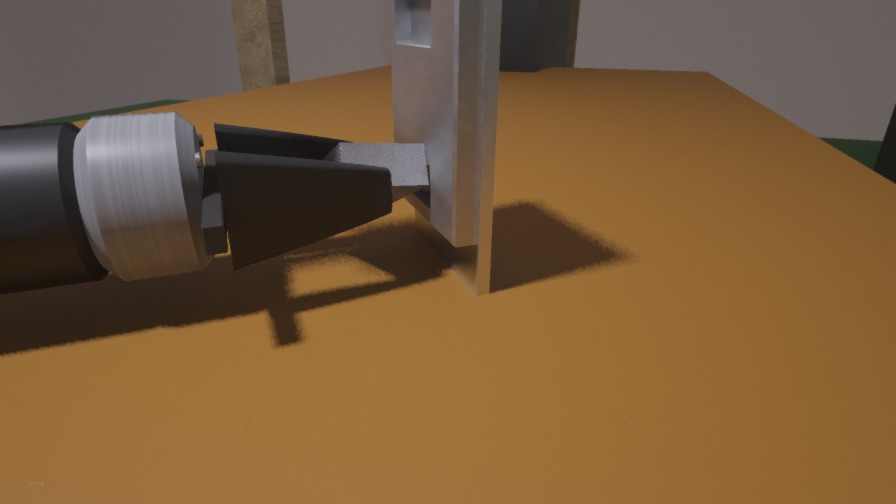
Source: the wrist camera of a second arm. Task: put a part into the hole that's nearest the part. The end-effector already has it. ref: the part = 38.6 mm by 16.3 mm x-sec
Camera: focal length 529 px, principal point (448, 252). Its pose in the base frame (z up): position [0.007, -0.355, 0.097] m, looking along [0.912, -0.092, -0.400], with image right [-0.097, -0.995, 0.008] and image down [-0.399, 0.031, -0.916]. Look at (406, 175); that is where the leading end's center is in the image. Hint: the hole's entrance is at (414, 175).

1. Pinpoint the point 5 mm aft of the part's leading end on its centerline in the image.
(395, 176)

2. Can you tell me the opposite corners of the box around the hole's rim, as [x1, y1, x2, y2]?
[399, 144, 430, 209]

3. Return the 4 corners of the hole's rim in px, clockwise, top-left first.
(399, 144), (430, 165), (430, 209), (400, 182)

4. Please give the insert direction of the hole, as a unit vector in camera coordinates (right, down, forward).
[0.93, -0.14, 0.34]

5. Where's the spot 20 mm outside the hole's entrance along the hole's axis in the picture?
(367, 179)

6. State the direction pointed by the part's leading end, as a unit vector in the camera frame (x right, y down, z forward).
[0.88, -0.08, 0.47]

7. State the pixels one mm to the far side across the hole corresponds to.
0.7

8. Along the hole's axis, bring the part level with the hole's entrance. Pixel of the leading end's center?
(414, 175)

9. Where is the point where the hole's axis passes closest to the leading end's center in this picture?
(406, 175)

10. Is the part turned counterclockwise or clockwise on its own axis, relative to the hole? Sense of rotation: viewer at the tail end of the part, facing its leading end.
Counterclockwise

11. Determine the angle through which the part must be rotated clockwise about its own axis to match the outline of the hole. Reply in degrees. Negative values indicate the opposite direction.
28

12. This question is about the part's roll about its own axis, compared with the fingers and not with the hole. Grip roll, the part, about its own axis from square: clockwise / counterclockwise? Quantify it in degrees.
28 degrees counterclockwise

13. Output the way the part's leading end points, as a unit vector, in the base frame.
[0.38, -0.92, -0.11]

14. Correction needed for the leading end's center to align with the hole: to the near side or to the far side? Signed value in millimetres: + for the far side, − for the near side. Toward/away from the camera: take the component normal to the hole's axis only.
0.0

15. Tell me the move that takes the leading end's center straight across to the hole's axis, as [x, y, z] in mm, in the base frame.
[0.0, 0.0, 0.0]

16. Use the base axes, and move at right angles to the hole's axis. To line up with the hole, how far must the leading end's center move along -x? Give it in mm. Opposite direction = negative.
0.0

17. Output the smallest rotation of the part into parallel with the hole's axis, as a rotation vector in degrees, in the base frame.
[-6, -2, -7]

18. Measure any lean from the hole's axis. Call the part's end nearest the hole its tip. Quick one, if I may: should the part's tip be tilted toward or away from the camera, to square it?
Toward

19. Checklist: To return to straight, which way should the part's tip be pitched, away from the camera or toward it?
The tip should be pitched 8° toward the camera.

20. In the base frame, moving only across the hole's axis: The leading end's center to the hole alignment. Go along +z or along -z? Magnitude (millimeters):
0.0 mm

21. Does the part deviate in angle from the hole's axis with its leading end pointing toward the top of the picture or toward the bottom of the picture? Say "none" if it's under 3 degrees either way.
Down

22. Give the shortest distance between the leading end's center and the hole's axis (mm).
0.0
